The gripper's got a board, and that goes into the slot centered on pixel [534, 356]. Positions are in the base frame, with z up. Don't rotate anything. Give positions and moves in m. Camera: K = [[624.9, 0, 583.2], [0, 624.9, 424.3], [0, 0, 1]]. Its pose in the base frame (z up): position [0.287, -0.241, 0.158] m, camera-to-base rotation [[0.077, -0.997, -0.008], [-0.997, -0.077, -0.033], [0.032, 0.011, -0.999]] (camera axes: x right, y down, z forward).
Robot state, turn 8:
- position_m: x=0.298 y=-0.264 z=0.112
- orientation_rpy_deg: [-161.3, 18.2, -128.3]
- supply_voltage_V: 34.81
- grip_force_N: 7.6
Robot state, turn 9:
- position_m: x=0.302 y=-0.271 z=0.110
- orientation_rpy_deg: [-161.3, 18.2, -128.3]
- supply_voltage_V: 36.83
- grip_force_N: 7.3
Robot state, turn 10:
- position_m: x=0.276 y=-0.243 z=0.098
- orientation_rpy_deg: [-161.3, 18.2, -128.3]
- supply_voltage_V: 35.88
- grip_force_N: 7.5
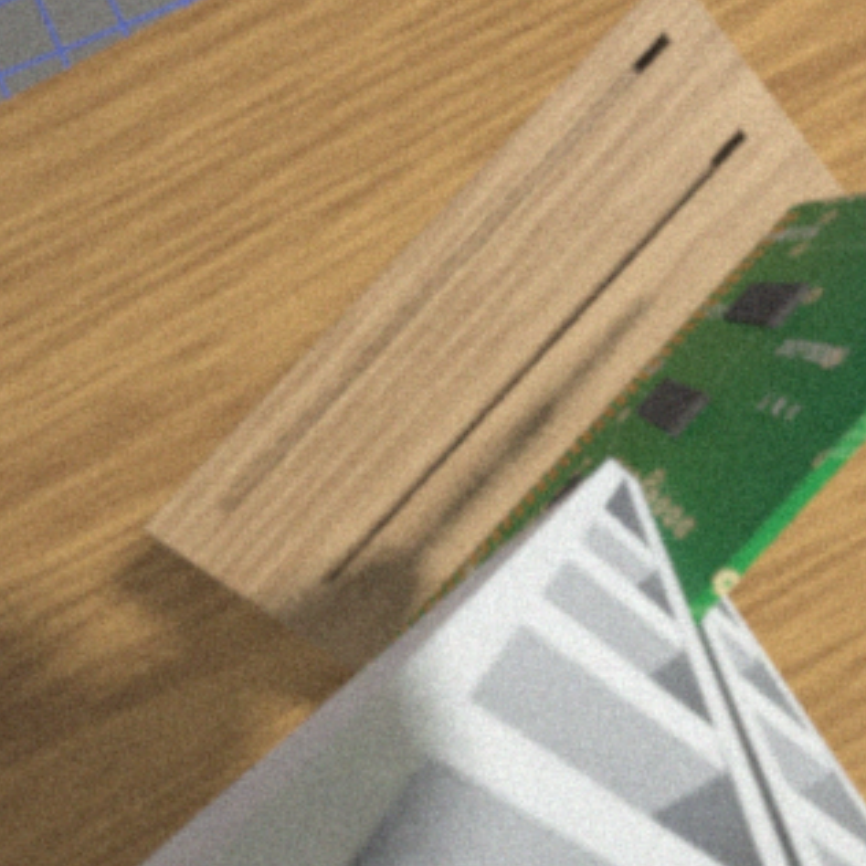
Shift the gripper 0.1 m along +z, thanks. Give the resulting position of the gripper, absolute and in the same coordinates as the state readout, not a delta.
x=0.276 y=-0.243 z=0.198
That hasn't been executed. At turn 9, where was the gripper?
x=0.302 y=-0.271 z=0.110
